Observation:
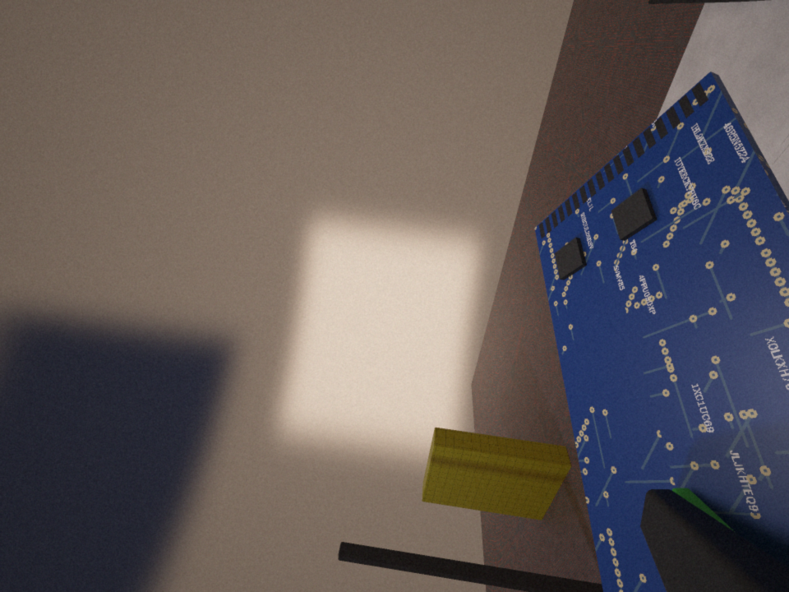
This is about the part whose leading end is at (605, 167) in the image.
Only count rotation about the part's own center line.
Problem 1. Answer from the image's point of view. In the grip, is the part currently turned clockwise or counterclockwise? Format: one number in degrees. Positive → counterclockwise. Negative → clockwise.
-18
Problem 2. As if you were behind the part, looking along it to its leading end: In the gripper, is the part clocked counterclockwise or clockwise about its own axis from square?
Clockwise
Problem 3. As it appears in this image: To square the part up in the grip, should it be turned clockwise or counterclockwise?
Counterclockwise
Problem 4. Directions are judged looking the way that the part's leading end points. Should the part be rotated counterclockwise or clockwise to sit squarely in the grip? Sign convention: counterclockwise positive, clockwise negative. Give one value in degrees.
+18
